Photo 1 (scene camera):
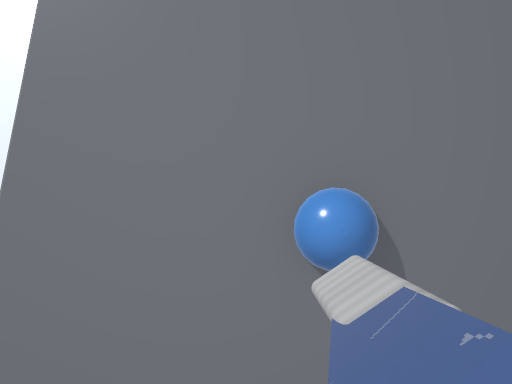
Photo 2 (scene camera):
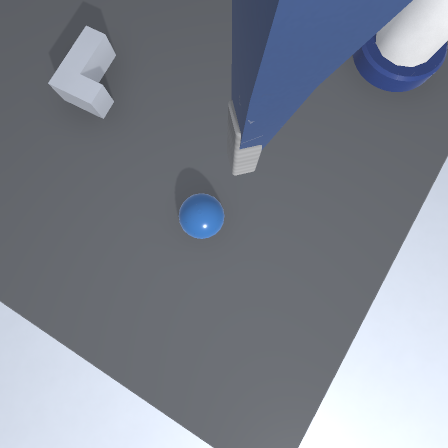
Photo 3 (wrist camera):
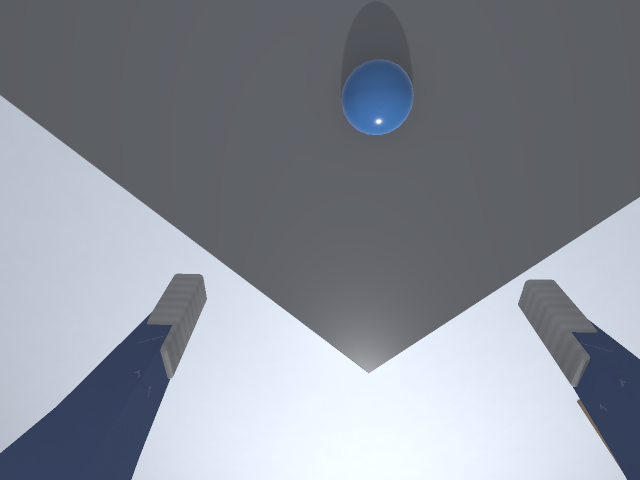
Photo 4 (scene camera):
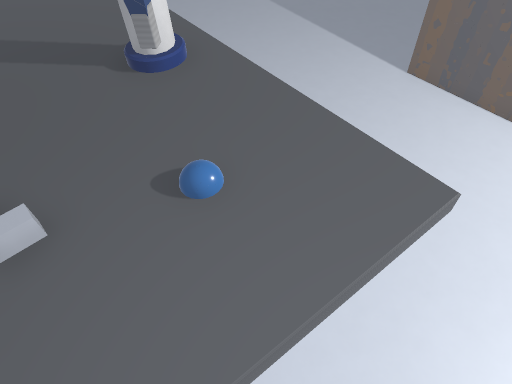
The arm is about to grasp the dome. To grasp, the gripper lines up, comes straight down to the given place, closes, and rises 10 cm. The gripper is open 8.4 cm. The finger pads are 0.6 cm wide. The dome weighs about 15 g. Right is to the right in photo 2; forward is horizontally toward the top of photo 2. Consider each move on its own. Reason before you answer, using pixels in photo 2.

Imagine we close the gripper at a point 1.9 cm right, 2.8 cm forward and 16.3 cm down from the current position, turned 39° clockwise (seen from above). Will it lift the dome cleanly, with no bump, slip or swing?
Open fingertips: (163, 189) and (242, 228)
Their height above the table: 1.5 cm
Way in: clear.
The fingers overlap it by 0.8 cm from their tips.
They meet a corner or a slope.
That's too steep for friction to hold.
Answer: No.

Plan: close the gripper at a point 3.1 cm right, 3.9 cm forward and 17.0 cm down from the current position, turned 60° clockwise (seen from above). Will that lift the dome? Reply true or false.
Open fingertips: (186, 170) and (245, 230)
Their height above the table: 0.7 cm
Way in: clear.
The fingers overlap it by 0.7 cm from their tips.
They only catch its edge, so the first finger pushes it aside.
Answer: false
